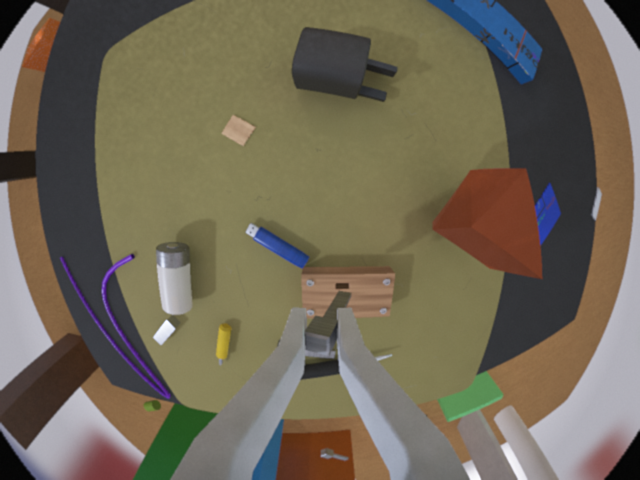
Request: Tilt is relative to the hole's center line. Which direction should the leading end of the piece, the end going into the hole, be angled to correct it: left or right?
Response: left
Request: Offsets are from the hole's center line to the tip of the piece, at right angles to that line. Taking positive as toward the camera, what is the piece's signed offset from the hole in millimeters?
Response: +2 mm
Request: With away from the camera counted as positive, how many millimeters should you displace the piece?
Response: 2 mm
